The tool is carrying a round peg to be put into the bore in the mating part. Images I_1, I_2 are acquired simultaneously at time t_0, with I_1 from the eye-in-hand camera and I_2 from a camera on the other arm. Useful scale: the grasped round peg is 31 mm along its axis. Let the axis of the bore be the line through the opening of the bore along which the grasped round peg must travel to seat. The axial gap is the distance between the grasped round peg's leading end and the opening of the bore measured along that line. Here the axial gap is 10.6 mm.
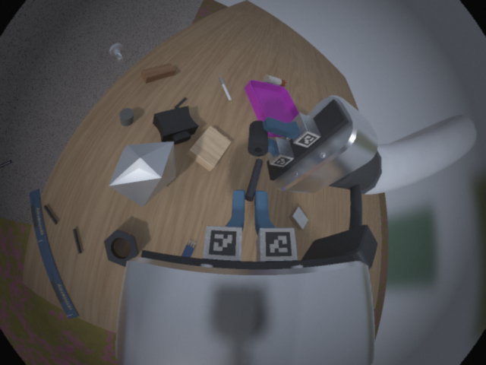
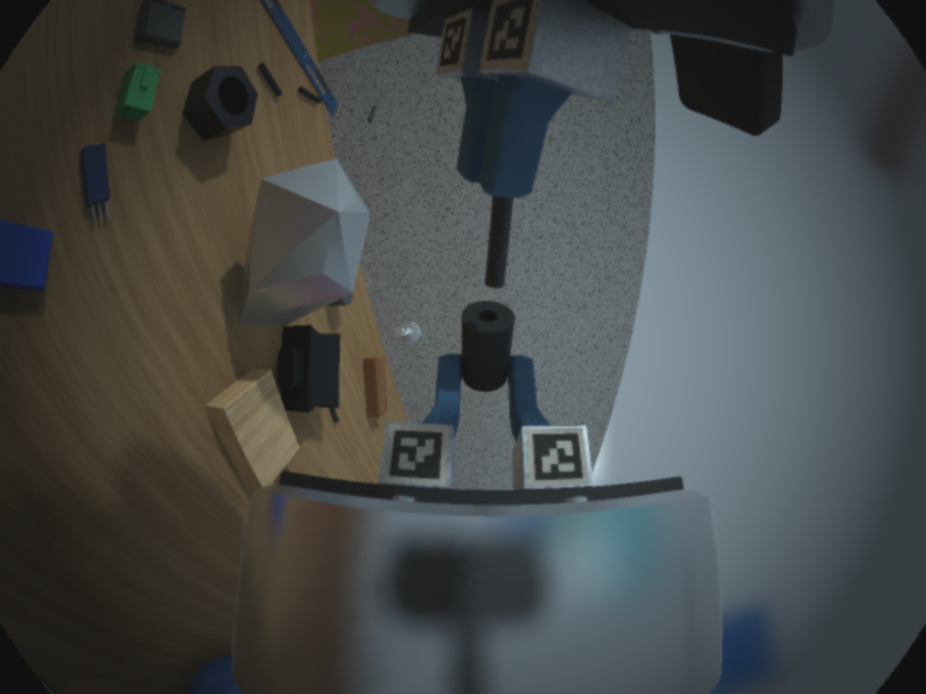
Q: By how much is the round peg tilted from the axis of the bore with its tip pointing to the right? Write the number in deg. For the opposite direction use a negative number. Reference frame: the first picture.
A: 10
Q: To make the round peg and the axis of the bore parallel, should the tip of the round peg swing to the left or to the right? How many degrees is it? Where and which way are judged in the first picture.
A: 10° left
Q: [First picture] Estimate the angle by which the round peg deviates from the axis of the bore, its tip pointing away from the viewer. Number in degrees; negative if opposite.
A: 9
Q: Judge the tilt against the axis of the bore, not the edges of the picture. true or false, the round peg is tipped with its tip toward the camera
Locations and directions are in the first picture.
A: false
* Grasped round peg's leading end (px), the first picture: (259, 161)
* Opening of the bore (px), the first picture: (258, 150)
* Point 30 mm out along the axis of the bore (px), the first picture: (256, 187)
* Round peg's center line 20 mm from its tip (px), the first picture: (253, 184)
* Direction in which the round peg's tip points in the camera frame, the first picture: [0.25, -0.76, 0.60]
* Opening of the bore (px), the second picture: (488, 315)
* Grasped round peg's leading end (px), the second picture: (494, 284)
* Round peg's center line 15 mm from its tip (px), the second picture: (500, 227)
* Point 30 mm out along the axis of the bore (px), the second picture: (493, 212)
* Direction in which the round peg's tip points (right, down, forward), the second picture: [-0.06, 0.87, 0.49]
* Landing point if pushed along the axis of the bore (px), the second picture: (492, 317)
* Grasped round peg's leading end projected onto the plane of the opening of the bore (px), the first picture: (259, 149)
